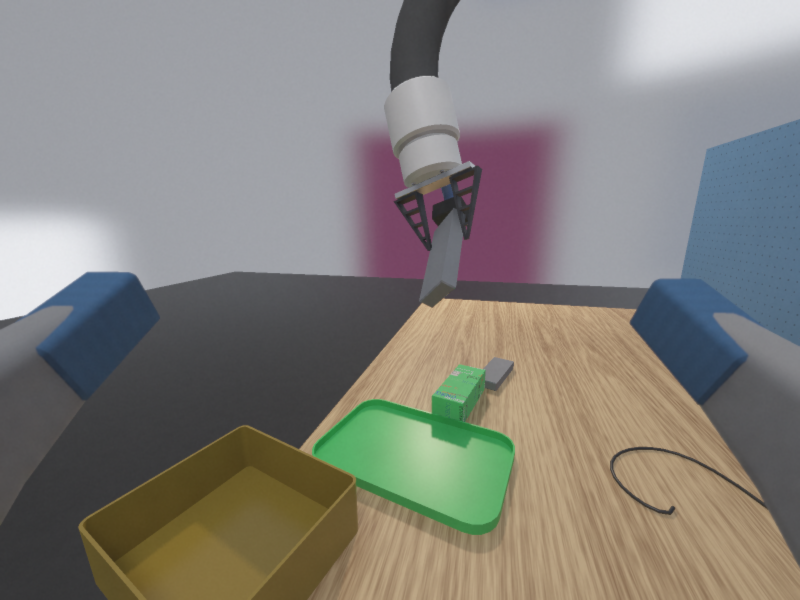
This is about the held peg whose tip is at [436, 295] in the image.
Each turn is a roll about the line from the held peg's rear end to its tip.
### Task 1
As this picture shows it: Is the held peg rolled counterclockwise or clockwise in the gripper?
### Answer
counterclockwise
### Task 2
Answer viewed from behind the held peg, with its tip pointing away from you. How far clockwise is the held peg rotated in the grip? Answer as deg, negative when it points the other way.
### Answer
31
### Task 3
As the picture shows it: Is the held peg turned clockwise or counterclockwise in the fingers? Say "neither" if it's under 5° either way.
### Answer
counterclockwise
